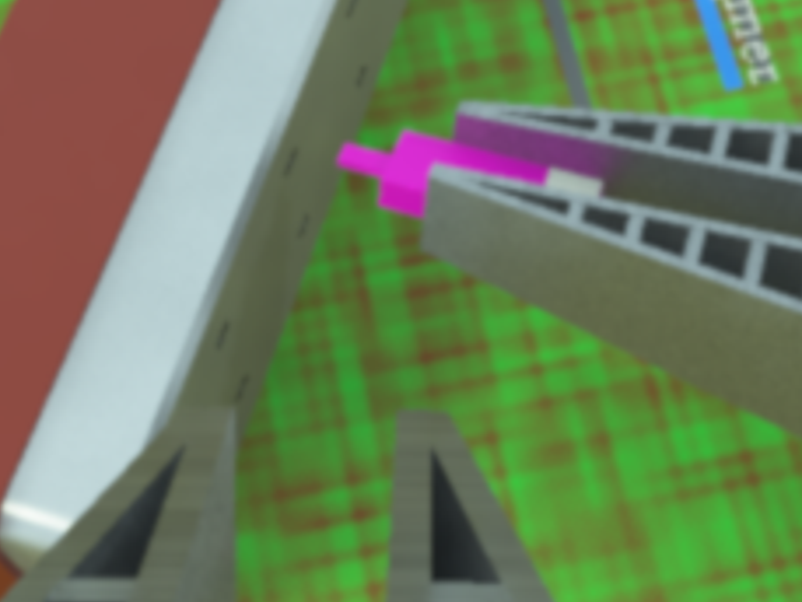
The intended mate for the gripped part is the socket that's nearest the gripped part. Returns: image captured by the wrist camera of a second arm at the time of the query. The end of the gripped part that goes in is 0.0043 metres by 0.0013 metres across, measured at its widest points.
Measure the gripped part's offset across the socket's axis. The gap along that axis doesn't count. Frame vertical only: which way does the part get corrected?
Toward the bottom
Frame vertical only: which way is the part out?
Toward the top
